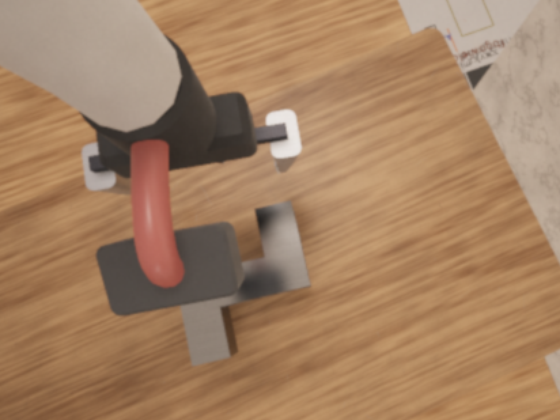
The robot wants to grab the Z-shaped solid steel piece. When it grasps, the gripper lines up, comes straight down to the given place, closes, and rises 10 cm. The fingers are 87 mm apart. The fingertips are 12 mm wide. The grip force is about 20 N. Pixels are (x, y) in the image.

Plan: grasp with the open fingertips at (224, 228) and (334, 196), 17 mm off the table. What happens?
It swings in the fingers, since they grip too far from its center of mass.
